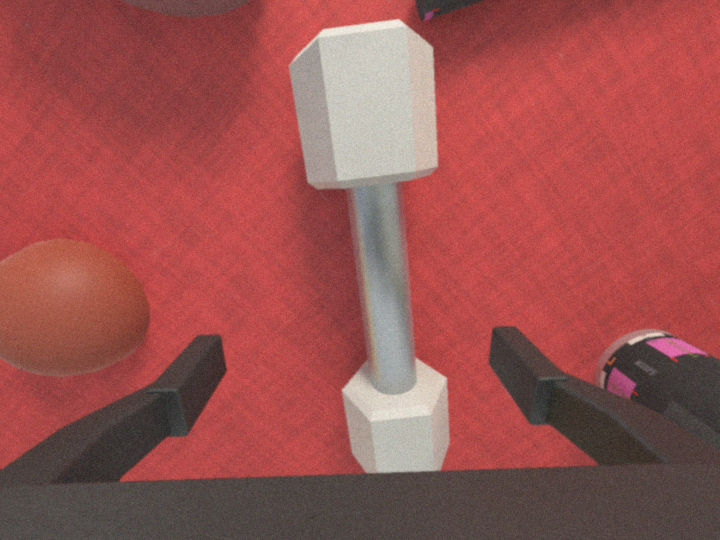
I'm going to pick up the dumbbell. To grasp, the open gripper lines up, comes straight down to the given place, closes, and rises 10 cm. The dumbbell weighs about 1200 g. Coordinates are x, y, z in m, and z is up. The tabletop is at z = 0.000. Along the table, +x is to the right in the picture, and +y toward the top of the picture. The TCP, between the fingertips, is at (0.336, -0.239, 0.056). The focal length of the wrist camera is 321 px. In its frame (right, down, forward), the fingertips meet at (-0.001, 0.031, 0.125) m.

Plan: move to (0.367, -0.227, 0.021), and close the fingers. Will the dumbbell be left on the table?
No
